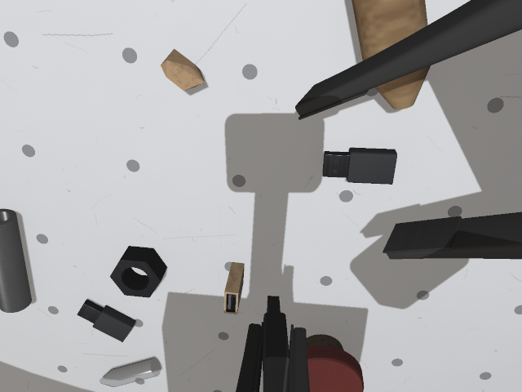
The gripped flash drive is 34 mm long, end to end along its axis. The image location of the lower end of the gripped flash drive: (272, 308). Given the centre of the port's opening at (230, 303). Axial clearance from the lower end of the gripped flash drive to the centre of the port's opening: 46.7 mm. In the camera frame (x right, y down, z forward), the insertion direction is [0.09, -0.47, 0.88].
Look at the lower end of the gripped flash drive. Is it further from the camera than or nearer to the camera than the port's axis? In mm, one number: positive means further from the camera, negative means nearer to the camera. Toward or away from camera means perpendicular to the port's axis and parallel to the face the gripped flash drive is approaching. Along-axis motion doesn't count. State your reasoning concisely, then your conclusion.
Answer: Tip at (272, 308), port at (230, 303)
Gap along the axis ≈ 46.7 mm
Pushed straight in, it lands at (278, 240)
Its miss has a component of 69.4 px nearer to the camera
Scale that way ≈ 1.56 px/mm
Offset = 69.4 / 1.56 = 44.5 mm
Answer: -44.5
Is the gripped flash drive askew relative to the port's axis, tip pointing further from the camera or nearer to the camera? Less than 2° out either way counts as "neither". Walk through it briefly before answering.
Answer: If it were straight, the gripped flash drive would be seen about 43° from end-on
It's seen about 38° from end-on
Its tail end leans 43 - 38 = 5° nearer to the camera, so its tip points further from the camera
Answer: Further
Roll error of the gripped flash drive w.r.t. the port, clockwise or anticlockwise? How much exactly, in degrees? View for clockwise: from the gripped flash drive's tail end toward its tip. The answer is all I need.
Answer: Anticlockwise, 2°
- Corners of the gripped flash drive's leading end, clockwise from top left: (267, 295), (279, 295), (277, 320), (266, 320)
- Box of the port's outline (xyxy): [226, 293, 236, 312]
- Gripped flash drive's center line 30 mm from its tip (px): (275, 367)
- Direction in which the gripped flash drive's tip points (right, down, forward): [-0.01, -0.40, 0.92]
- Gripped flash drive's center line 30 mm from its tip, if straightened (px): (266, 372)
